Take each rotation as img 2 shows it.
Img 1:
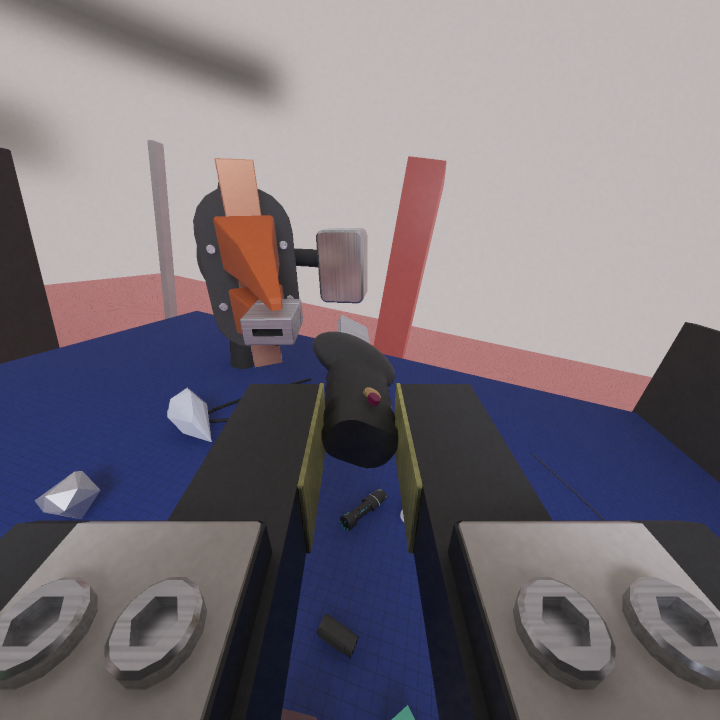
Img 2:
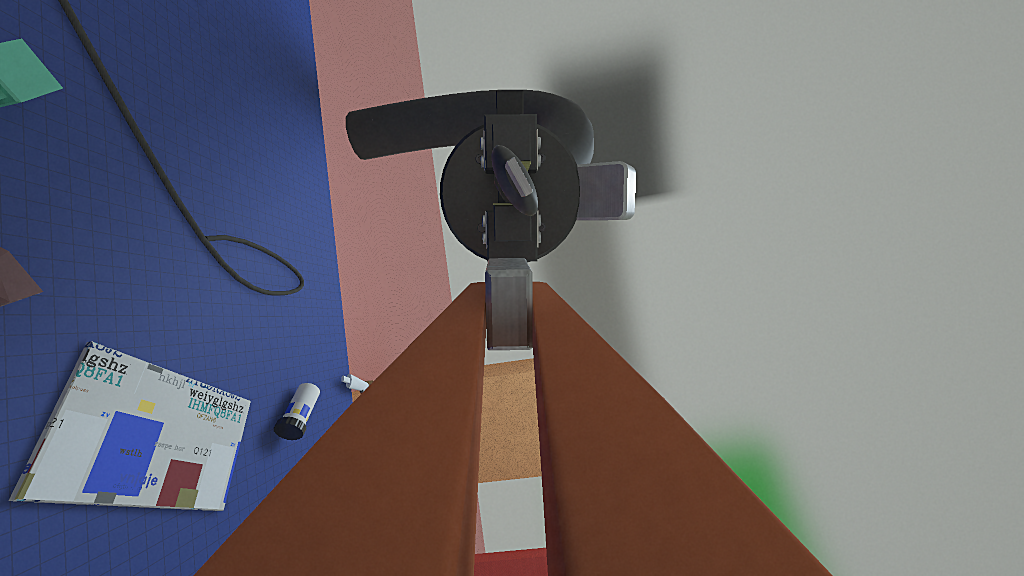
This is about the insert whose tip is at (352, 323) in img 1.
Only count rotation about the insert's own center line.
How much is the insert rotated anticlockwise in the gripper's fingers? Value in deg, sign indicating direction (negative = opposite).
+29
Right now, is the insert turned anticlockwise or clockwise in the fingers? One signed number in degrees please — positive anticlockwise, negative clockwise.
+29
